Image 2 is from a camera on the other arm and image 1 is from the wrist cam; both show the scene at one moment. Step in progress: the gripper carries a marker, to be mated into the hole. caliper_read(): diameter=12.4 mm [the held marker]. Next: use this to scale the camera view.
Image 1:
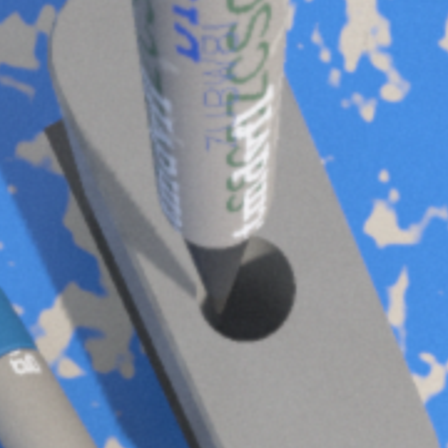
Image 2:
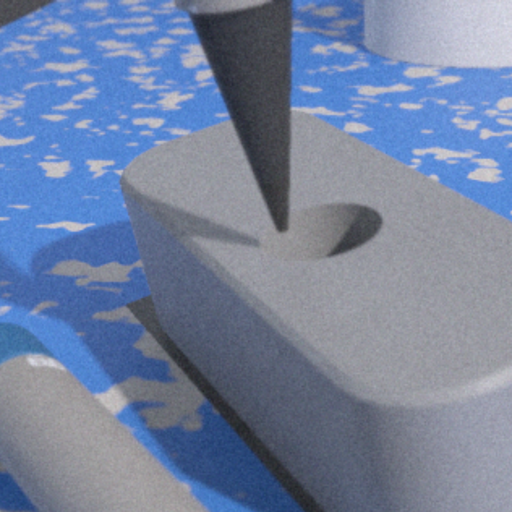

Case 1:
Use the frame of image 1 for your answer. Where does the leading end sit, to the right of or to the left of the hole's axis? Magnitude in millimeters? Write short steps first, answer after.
Leading end at (218, 308), hole at (245, 289)
Gap along the axis ≈ 2.6 mm
Pushed straight in, it lands at (219, 317)
Its miss has a component of 27.9 px to the left
Scale that way ≈ 7.21 px/mm
Offset = 27.9 / 7.21 = 3.9 mm
Final answer: left, 3.9 mm
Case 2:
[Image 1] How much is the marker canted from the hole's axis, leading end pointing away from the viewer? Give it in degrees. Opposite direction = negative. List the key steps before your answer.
Leading end at (218, 308)
30 mm back along its center line: (214, 153)
If it were straight, that would be at (207, 151)
The difference has a component of 2.8 px toward the viewer
At about 11.0 px/mm, that's 2.8 / 11.0 = 0.3 mm
Its tail end leans asin(0.3 / 30) = 1° that way, so its leading end points away from the viewer
Final answer: 1
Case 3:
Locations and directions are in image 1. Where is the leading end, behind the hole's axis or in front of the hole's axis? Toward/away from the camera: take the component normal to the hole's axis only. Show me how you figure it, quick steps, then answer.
Image 1: leading end at (218, 308), hole at (245, 289)
Image 2: leading end at (282, 230), hole at (320, 231)
Let g be the gap along the axis, d the offset away from image 1's camera, and s the offset to the right in image 1
s ≈ -3.9 mm
In image 1 it looks -2.1 mm out along the axis: 0.45 g + 0.89 d + 0.03 s = -2.1
In image 2 it looks 0.9 mm out along the axis: 0.91 g + 0.42 d - 0.01 s = 0.9
Solving: g = 2.6 mm, d = -3.5 mm
Final answer: in front
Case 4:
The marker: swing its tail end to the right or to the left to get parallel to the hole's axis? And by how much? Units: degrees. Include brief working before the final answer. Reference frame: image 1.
Leading end at (218, 308)
30 mm back along its center line: (214, 153)
If it were straight, that would be at (207, 151)
The difference has a component of 7.1 px to the right
At about 10.02 px/mm, that's 7.1 / 10.02 = 0.7 mm
Its tail end leans asin(0.7 / 30) = 1° that way, so its leading end points to the left
Final answer: left, 1 deg
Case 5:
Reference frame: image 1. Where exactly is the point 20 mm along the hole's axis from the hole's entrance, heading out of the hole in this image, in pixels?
(245, 193)
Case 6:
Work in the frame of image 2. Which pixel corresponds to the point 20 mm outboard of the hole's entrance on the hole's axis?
(286, 54)
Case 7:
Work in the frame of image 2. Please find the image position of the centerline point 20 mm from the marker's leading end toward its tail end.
(248, 47)
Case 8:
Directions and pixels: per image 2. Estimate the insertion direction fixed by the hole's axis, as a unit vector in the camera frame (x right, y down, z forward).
[0.20, 0.82, 0.53]
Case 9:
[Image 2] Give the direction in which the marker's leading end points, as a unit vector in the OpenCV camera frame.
[0.18, 0.82, 0.54]
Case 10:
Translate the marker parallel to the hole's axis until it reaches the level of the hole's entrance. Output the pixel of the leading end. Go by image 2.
(287, 251)
